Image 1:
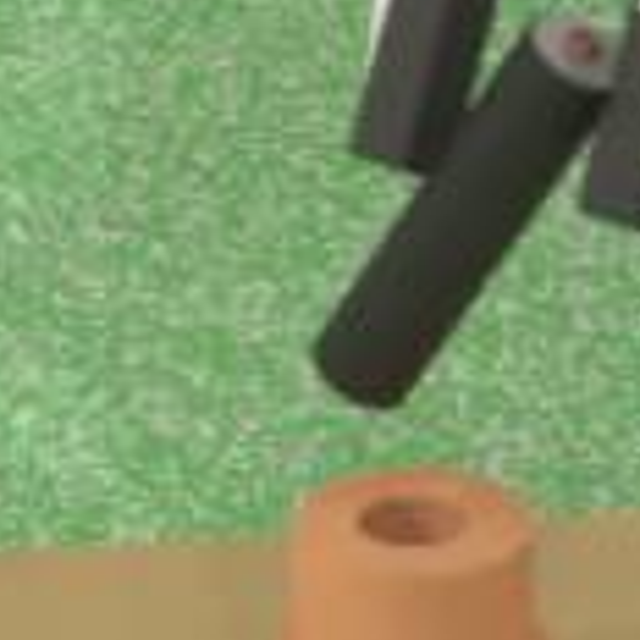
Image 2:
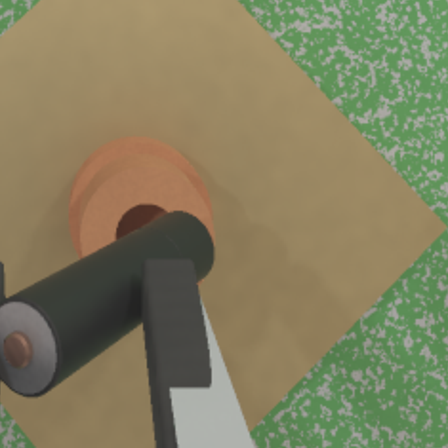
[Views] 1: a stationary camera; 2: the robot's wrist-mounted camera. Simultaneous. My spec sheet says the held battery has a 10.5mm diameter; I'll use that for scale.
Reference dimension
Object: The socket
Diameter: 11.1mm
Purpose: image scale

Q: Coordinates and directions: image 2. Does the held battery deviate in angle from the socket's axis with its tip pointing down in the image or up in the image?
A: up

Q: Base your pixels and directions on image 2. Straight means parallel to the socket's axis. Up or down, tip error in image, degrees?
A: Up 2°

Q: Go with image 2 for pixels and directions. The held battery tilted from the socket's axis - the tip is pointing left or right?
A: right

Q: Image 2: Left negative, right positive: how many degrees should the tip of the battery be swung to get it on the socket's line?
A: -32°

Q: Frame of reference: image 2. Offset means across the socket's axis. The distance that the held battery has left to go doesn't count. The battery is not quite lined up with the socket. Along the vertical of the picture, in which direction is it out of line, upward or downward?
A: Upward

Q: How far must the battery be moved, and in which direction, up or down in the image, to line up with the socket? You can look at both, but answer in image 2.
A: 2.6 mm down
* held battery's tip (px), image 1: (358, 371)
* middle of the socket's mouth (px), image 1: (412, 521)
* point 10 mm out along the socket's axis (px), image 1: (412, 427)
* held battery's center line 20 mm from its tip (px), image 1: (455, 230)
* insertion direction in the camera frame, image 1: [0.02, 0.91, 0.42]
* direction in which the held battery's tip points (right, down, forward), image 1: [-0.44, 0.66, 0.61]
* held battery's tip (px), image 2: (184, 245)
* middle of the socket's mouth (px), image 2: (147, 237)
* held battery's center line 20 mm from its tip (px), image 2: (122, 284)
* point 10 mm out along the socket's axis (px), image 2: (152, 253)
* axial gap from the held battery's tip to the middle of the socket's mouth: 15.8 mm
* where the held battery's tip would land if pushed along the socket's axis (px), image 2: (172, 221)
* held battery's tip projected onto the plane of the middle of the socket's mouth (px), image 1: (360, 519)

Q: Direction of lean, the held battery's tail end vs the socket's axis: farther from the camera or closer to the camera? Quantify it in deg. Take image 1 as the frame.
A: 18 degrees closer

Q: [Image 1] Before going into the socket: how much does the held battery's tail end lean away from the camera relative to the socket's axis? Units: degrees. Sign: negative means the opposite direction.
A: -18
